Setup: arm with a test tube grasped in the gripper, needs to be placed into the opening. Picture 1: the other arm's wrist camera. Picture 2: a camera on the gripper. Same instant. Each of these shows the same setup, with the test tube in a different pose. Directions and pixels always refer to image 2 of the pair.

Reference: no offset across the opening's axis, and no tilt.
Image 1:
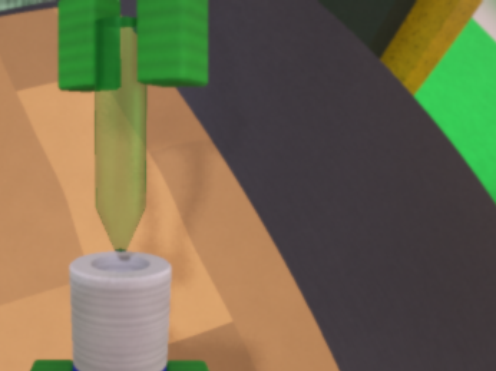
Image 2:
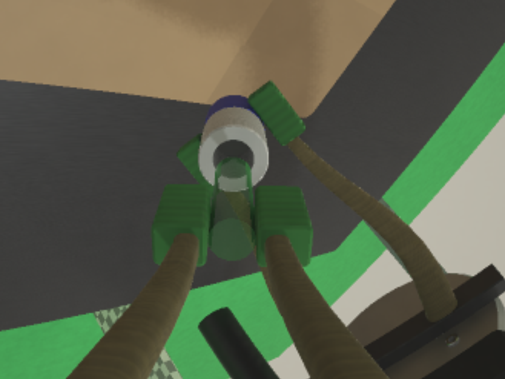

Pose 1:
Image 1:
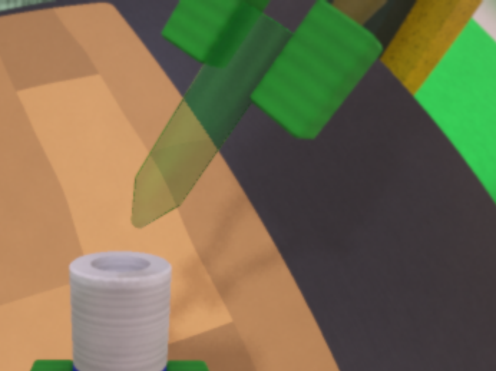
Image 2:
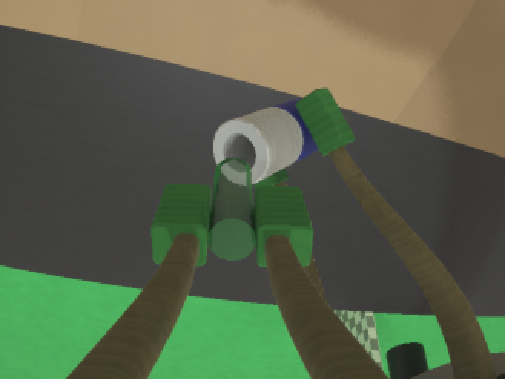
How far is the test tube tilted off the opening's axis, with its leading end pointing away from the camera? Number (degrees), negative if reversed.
+30.6
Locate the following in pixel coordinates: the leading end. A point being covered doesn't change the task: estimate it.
(233, 162)
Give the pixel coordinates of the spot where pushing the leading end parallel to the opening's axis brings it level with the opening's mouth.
(250, 155)
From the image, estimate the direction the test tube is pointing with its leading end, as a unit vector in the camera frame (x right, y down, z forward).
[-0.01, -0.35, 0.94]
